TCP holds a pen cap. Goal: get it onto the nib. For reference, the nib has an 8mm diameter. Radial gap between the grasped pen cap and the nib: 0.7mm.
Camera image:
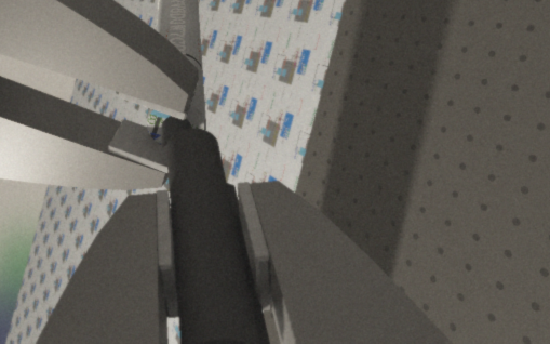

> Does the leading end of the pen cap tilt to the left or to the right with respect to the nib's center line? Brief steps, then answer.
Leading end at [192, 147]
30 mm back along its center line: [209, 273]
If it were straight, that would be at [195, 269]
The difference has a component of 14.4 px to the right
At about 5.89 px/mm, that's 14.4 / 5.89 = 2.4 mm
Its back end leans asin(2.4 / 30) = 5° that way, so its leading end points to the left
Answer: Left
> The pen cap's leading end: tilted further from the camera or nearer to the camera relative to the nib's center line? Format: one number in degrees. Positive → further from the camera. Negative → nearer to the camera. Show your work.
Leading end at [192, 147]
30 mm back along its center line: [209, 273]
If it were straight, that would be at [195, 269]
The difference has a component of 3.7 px further from the camera
At about 3.77 px/mm, that's 3.7 / 3.77 = 1.0 mm
Its back end leans asin(1.0 / 30) = 2° that way, so its leading end points nearer to the camera
Answer: -2
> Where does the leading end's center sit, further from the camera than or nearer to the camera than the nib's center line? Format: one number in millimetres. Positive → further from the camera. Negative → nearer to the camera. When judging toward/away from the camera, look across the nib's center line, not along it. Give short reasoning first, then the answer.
Leading end at [192, 147], nib at [175, 173]
Gap along the axis ≈ 0.6 mm
Pushed straight on, it lands at [192, 145]
Its miss has a component of 28.8 px nearer to the camera
Scale that way ≈ 3.25 px/mm
Offset = 28.8 / 3.25 = 8.9 mm
Answer: -8.9
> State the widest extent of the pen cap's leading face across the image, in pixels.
52
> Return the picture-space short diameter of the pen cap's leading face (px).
39
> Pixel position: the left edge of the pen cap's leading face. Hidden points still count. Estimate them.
[166, 148]
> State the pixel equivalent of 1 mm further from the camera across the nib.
3.1
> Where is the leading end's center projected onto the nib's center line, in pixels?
[175, 175]
